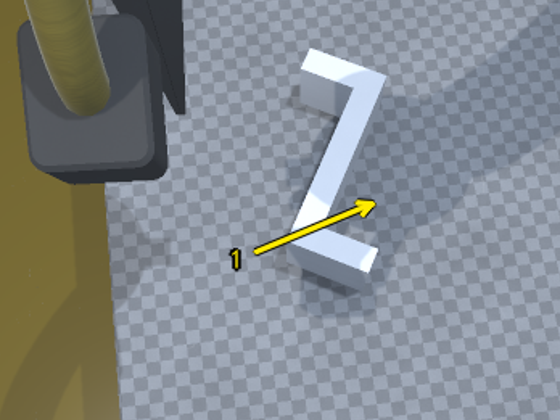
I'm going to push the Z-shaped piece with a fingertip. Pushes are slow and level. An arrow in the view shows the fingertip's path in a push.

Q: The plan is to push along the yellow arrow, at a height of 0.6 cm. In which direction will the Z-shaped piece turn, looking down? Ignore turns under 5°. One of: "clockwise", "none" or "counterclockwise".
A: counterclockwise
